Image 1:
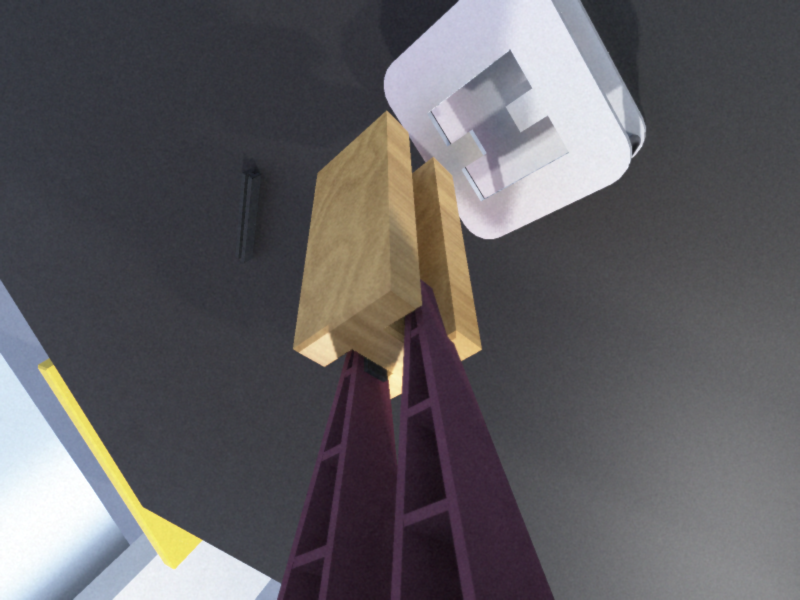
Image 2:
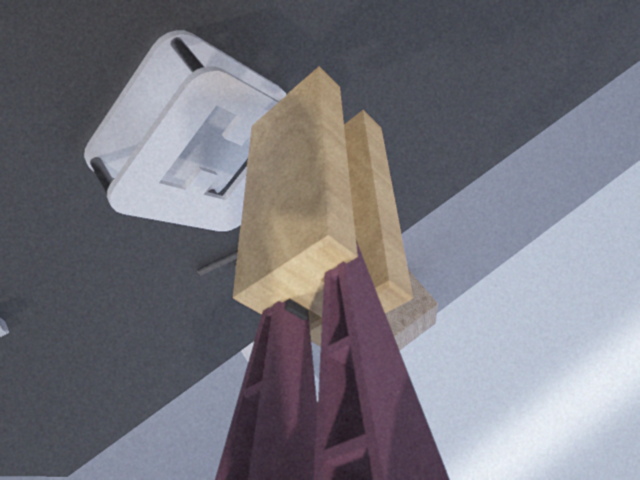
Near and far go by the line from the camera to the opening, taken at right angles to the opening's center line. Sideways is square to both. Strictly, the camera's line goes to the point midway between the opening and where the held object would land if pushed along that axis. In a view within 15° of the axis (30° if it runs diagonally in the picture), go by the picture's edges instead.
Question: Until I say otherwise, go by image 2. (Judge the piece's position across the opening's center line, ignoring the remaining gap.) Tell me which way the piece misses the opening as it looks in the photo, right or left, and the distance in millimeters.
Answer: Right, 38.3 millimeters

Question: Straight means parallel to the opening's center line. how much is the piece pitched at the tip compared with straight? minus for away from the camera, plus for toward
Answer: -24.8°

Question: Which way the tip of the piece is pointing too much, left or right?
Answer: It points too much to the right.

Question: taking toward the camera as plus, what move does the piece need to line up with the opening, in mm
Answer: -1.2 mm
